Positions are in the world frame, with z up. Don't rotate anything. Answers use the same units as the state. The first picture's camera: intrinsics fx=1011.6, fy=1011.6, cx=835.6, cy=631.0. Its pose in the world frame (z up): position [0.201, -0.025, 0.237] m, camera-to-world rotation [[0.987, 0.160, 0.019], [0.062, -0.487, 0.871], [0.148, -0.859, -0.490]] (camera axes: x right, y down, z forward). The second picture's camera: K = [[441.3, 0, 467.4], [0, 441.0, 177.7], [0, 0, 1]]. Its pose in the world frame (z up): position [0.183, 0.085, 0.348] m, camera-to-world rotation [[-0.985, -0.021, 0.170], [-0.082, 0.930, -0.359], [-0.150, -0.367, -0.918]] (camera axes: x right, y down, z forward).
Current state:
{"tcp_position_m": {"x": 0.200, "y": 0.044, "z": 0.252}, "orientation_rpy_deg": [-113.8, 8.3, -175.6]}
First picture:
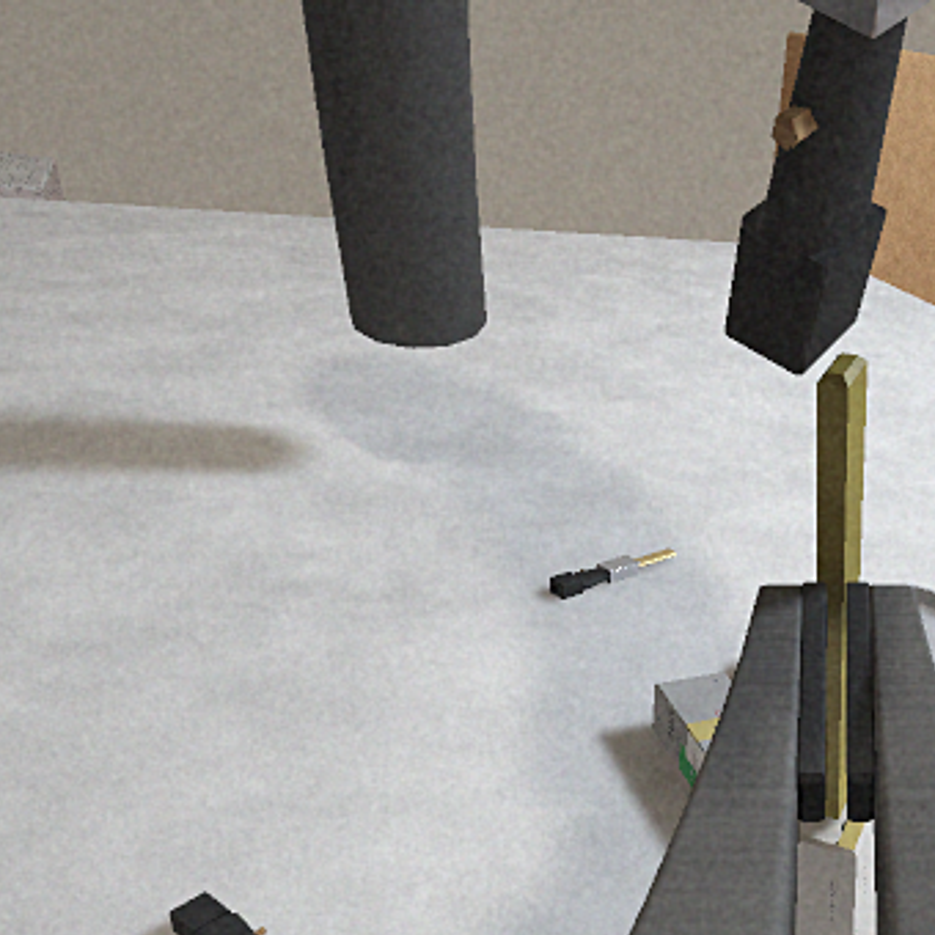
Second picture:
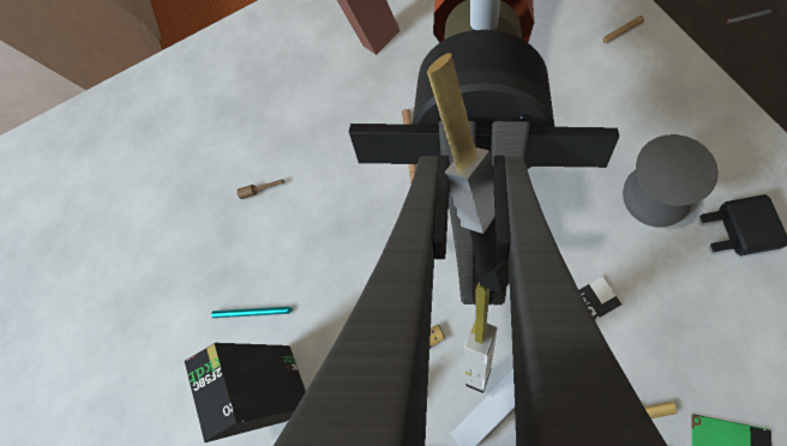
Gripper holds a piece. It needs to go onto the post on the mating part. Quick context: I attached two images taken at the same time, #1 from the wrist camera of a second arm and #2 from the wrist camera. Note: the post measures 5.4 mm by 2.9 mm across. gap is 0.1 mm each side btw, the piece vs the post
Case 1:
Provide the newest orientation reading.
[-113.8, 8.3, -175.6]
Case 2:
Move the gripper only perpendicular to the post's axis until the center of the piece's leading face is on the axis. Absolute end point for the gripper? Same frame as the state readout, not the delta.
{"x": 0.204, "y": 0.045, "z": 0.253}
